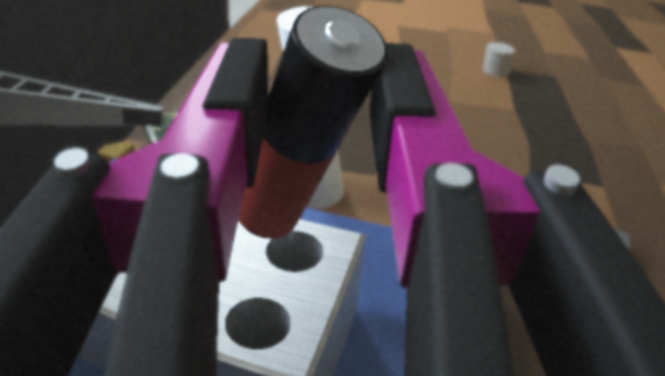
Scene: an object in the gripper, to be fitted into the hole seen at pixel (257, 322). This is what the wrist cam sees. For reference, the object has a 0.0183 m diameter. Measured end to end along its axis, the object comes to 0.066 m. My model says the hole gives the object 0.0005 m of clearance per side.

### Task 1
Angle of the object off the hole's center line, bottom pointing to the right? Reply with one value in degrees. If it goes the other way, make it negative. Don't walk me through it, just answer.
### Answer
-12

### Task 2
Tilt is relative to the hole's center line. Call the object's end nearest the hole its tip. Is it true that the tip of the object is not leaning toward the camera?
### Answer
Yes

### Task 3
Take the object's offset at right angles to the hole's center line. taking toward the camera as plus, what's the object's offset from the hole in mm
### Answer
-17.3 mm

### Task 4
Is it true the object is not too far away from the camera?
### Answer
No
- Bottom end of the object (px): [266, 209]
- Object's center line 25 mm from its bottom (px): [288, 160]
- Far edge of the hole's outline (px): [256, 297]
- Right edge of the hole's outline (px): [290, 320]
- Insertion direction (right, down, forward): [-0.03, 0.86, 0.51]
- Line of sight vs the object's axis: 31°
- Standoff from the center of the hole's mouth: 2.82 cm
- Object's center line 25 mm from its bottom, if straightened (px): [264, 133]
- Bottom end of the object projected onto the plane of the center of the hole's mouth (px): [270, 277]
